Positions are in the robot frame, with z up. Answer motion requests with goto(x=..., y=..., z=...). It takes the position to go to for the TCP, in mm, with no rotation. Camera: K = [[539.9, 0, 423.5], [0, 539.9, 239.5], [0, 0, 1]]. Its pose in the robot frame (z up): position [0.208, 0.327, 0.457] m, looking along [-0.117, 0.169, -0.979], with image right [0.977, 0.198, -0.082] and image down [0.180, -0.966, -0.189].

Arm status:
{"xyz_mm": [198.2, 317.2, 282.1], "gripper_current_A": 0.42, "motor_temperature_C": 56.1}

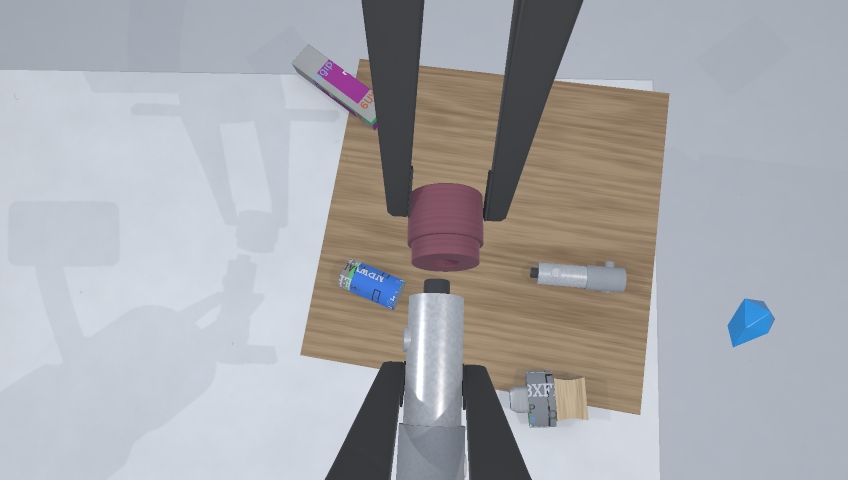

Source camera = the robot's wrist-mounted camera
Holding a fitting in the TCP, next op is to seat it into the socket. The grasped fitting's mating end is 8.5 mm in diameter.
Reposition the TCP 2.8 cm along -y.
goto(x=198.2, y=289.2, z=282.1)
